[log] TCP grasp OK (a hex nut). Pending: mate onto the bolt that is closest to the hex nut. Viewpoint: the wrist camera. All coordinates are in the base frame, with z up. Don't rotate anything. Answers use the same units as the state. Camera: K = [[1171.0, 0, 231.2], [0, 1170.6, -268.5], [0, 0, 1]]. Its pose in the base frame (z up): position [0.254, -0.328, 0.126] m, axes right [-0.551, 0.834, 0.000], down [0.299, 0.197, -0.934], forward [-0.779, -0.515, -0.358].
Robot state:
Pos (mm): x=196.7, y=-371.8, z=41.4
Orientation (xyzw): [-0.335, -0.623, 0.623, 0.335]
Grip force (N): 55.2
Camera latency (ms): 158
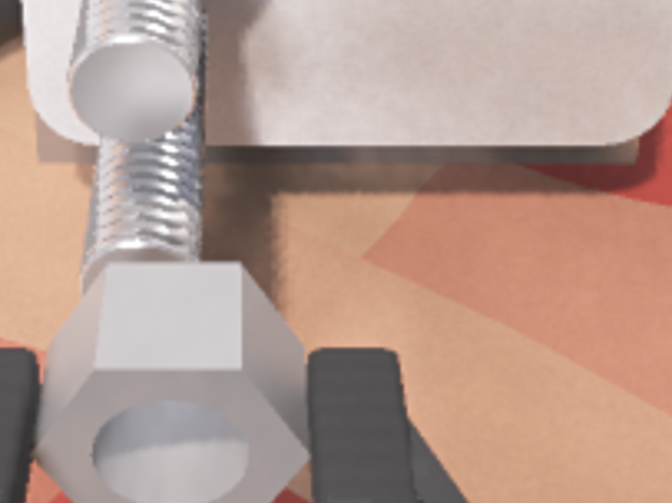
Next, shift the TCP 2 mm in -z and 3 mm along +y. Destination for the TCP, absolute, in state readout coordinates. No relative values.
x=196.7, y=-368.8, z=39.4
